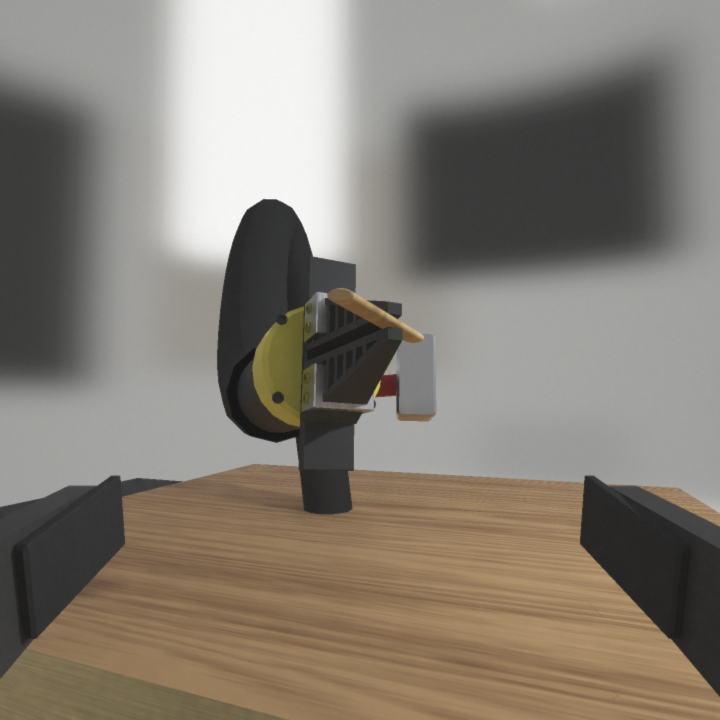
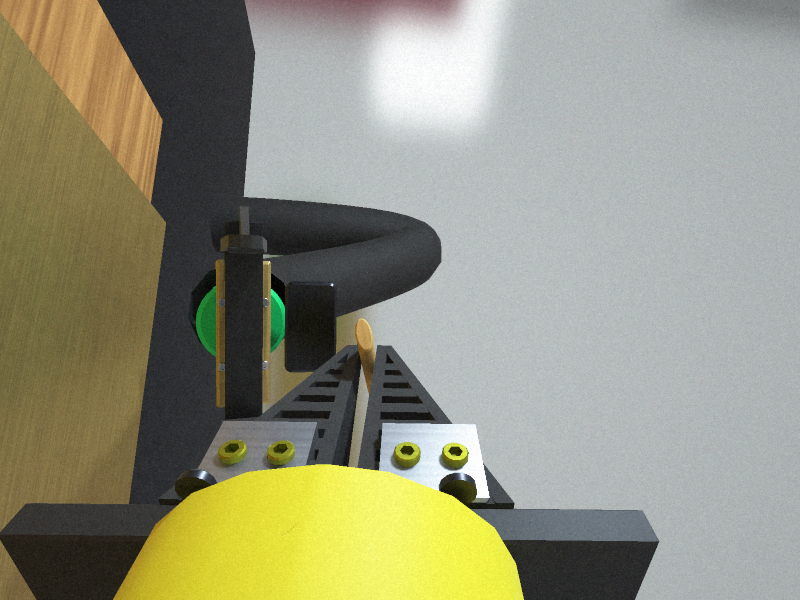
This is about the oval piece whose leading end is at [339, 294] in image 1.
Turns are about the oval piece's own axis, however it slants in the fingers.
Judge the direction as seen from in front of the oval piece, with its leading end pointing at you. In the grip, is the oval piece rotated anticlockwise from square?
No
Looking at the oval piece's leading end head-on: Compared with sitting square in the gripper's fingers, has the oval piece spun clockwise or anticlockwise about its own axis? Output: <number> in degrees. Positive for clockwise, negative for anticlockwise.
13
